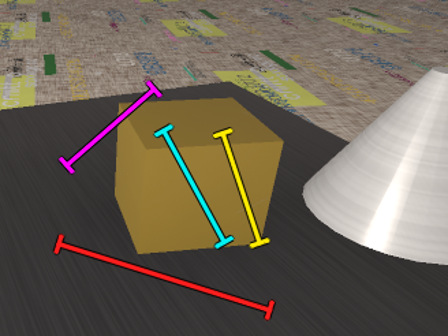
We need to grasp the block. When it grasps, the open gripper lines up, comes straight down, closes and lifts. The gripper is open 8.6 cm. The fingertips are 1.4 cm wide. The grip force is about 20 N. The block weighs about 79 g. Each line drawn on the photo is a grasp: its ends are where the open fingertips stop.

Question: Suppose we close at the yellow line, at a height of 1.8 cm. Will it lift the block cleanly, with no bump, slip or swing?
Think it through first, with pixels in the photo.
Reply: Open fingertips: [259, 243] and [222, 133]
Way in: clear.
The fingers overlap it by 2.5 cm from their tips.
Width at the pads: 4.4 cm
Once gripped, the pads press on it about 5° from head-on.
Weight: about 79 g
Center of mass: [187, 171], 2.1 cm horizontally from the middle of where it's gripped
The pads can hold that.
Answer: Yes
